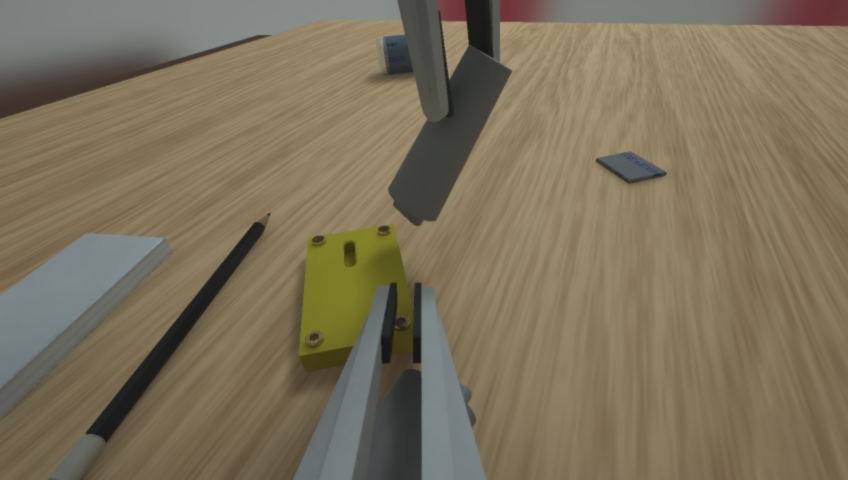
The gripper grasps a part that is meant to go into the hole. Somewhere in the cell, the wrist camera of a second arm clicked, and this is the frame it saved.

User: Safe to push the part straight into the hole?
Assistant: Not yet. Swing the part's rear end 30° left, pivoting on its tip. Turn it 37° clockwise, as seen from its rear end. Shift the part 28.5 mm left and 2.9 mm toward the camera. Then guide it straight in.
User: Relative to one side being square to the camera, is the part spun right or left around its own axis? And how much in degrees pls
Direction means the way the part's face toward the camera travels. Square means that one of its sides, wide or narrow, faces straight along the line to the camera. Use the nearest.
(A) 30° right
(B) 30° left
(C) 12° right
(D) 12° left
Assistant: B
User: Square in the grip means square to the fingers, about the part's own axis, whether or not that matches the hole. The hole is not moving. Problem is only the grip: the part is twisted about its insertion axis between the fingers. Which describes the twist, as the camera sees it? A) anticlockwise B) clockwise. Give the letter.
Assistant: B
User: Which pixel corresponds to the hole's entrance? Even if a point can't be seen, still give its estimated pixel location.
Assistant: (349, 253)
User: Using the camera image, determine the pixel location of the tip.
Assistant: (406, 214)
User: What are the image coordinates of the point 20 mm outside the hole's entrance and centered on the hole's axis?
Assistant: (341, 217)
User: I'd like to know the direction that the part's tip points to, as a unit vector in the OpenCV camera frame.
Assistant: [-0.45, 0.76, 0.47]
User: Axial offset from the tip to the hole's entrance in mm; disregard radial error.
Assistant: 14.4 mm
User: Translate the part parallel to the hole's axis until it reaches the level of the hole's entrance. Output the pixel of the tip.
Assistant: (408, 239)
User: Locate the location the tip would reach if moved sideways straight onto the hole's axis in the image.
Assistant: (343, 228)
